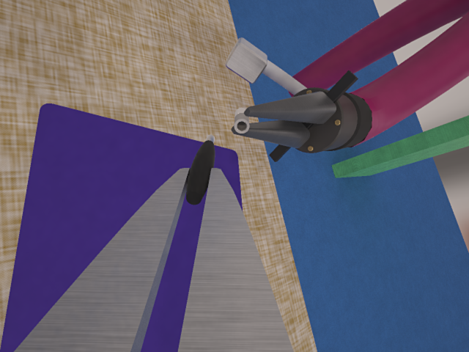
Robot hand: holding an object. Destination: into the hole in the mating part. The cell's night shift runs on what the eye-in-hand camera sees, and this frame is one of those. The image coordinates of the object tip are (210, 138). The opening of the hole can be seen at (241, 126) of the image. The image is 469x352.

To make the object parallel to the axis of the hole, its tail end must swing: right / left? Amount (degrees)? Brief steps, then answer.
Tip at (210, 138)
50 mm back along its center line: (199, 177)
If it were straight, that would be at (200, 180)
The difference has a component of 0.7 px left
At about 2.28 px/mm, that's 0.7 / 2.28 = 0.3 mm
Its tail end leans asin(0.3 / 50) = 0° that way
So: 0 degrees

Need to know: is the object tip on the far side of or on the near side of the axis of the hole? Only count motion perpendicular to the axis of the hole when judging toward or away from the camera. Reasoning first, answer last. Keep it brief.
Tip at (210, 138), hole at (241, 126)
Gap along the axis ≈ 4.5 mm
Pushed straight in, it lands at (211, 135)
Its miss has a component of 13.6 px to the far side
Scale that way ≈ 1.56 px/mm
Offset = 13.6 / 1.56 = 8.7 mm
So: far side

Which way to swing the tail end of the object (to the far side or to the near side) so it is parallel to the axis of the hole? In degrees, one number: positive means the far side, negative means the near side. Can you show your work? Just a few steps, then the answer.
Tip at (210, 138)
50 mm back along its center line: (199, 177)
If it were straight, that would be at (200, 180)
The difference has a component of 3.4 px to the near side
At about 1.95 px/mm, that's 3.4 / 1.95 = 1.7 mm
Its tail end leans asin(1.7 / 50) = 2° that way, so its tip points to the far side
So: 2

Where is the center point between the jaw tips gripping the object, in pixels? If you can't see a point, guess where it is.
(201, 171)

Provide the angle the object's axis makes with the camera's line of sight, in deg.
21 degrees

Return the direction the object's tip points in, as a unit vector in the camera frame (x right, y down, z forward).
[0.02, -0.46, 0.89]

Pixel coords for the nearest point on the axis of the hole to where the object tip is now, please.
(241, 128)

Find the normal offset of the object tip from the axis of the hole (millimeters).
19.6 mm

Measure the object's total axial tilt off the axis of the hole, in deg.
2 degrees
